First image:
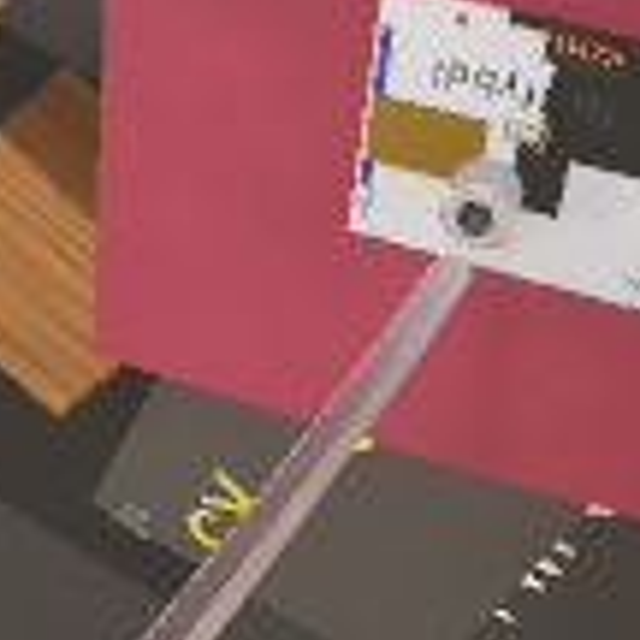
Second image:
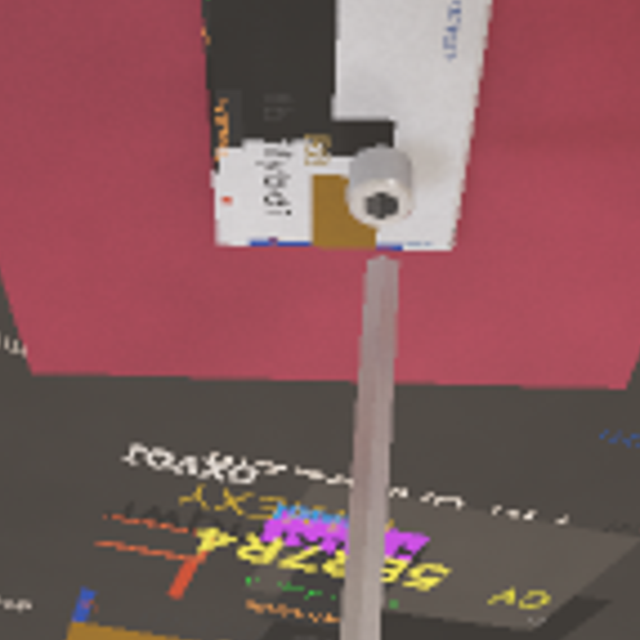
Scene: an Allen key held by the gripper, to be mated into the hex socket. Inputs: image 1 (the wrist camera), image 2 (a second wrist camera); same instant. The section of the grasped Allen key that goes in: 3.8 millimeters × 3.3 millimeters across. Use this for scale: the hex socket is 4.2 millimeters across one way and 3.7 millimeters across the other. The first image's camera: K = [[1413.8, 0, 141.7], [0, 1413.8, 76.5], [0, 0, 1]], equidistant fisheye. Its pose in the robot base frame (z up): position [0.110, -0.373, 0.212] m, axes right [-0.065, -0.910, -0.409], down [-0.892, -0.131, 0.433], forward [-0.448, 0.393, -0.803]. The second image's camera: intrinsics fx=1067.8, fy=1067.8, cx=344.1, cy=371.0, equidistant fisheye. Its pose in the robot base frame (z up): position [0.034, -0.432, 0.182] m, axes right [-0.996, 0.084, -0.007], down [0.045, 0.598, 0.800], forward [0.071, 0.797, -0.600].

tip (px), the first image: (453, 269)
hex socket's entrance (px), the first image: (474, 219)
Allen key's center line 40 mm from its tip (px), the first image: (255, 540)
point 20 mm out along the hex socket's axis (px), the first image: (421, 343)
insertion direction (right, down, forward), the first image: [0.41, -0.43, 0.80]
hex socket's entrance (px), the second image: (381, 205)
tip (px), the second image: (382, 265)
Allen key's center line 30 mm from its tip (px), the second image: (365, 542)
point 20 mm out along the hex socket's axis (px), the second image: (384, 353)
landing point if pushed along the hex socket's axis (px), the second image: (381, 205)
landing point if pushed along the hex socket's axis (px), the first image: (474, 219)

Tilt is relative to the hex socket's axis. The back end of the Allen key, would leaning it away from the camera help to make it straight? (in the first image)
Yes

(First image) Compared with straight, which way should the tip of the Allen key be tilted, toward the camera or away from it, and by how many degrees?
Toward the camera, 2°

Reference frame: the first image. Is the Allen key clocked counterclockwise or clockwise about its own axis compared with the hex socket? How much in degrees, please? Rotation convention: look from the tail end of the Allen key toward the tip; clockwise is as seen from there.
Can't tell exactly from this view: probably between 18 degrees clockwise and 17 degrees counterclockwise. A closer look or another angle would help.

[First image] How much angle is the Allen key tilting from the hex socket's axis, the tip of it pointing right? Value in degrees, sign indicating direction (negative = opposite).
7

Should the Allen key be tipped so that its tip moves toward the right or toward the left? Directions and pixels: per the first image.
Its tip should move toward the left.
